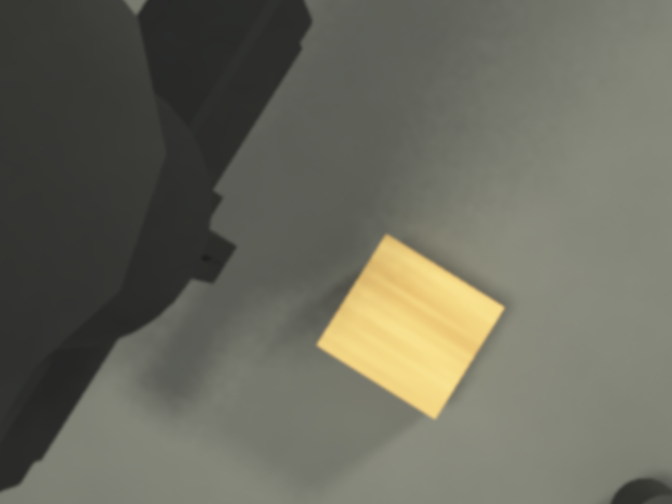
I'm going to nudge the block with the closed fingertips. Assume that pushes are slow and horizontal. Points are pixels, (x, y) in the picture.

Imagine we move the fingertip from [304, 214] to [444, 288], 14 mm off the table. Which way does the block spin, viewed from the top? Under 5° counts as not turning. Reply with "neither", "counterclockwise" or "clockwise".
clockwise

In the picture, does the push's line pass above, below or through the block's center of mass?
Above it
